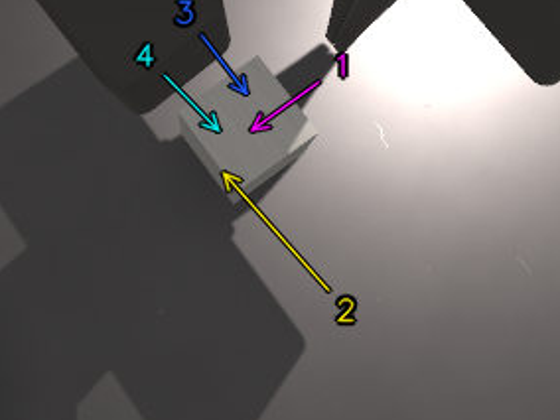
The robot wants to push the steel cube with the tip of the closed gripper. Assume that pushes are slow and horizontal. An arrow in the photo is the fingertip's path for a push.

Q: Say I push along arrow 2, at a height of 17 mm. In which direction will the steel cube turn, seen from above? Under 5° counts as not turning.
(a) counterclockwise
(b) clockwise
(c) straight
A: b
